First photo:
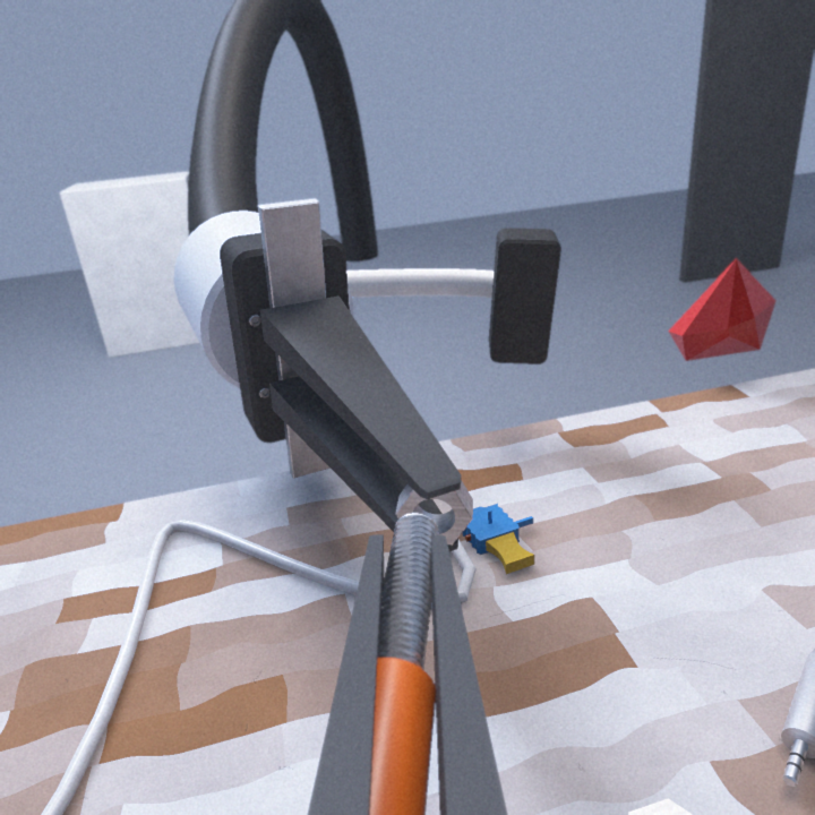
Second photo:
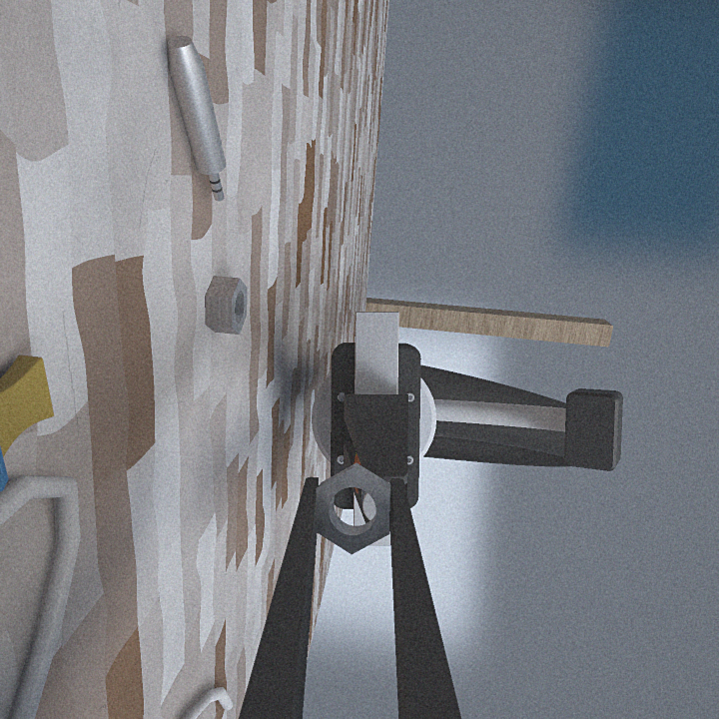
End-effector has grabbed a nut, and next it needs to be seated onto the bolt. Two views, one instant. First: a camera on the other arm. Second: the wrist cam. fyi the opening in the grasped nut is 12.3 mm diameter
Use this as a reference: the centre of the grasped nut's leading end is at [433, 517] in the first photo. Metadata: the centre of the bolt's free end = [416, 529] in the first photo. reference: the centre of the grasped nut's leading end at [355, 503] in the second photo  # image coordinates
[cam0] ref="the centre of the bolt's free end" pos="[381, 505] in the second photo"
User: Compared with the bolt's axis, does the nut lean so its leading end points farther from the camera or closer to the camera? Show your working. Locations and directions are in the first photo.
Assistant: Leading end at [433, 517]
10 mm back along its center line: [436, 497]
If it were straight, that would be at [436, 495]
The difference has a component of 2.3 px farther from the camera
At about 2.64 px/mm, that's 2.3 / 2.64 = 0.9 mm
Its tail end leans asin(0.9 / 10) = 5° that way, so its leading end points closer to the camera
Answer: Closer

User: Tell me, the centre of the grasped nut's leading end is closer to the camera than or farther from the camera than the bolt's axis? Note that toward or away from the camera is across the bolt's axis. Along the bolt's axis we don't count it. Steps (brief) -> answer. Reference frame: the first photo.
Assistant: Leading end at [433, 517], bolt at [416, 529]
Gap along the axis ≈ 14.9 mm
Pushed straight on, it lands at [429, 553]
Its miss has a component of 21.1 px farther from the camera
Scale that way ≈ 2.86 px/mm
Offset = 21.1 / 2.86 = 7.4 mm
Answer: Farther
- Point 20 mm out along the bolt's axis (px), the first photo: [424, 483]
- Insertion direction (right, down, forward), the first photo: [-0.12, 0.50, -0.86]
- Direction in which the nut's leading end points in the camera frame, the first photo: [-0.11, 0.43, -0.90]
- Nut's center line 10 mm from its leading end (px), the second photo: [352, 511]
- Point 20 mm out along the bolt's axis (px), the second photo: [384, 520]
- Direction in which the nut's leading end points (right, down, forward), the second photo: [0.08, 0.04, 1.00]
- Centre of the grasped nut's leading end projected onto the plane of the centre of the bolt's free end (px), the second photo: [355, 493]
